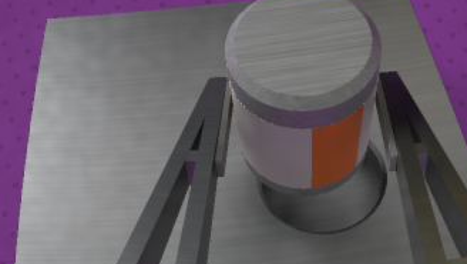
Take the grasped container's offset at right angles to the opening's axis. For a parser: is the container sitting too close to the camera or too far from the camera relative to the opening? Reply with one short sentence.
It is too far from the camera.
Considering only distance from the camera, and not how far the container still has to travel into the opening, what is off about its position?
It is too far from the camera
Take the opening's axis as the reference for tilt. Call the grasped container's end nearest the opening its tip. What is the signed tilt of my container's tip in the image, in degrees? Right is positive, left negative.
2°
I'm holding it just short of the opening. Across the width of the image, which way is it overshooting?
To the left.
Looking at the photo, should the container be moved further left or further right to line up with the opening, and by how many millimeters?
Further right, 5.1 mm
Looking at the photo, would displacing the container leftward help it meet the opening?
No
